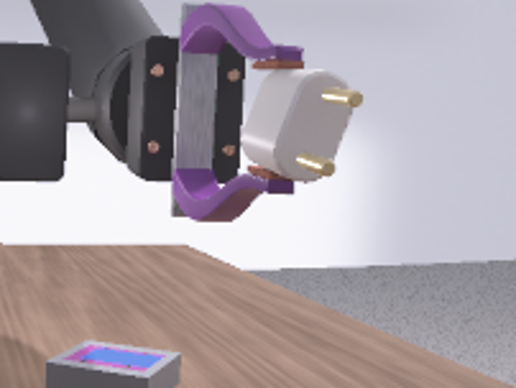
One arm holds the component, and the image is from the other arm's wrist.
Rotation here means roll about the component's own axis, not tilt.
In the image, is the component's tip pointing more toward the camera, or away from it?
toward

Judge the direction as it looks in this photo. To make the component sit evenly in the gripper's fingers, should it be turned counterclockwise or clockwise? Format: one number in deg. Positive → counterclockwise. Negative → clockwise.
+19

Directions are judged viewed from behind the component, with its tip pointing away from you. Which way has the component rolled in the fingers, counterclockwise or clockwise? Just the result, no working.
counterclockwise

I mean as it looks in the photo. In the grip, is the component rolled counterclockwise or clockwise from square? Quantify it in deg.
clockwise, 19°

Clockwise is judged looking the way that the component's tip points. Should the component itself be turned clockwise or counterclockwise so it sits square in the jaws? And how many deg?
clockwise, 19°
